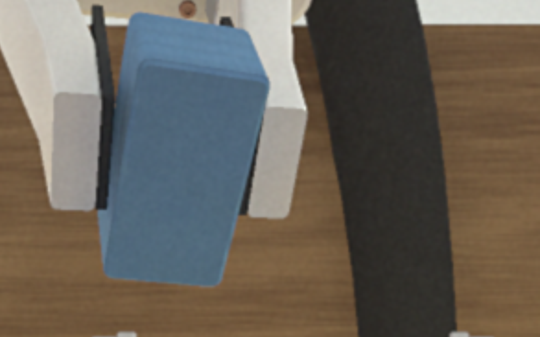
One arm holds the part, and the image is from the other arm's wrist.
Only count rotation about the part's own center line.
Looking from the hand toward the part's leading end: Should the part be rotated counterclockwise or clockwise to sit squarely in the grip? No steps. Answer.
clockwise
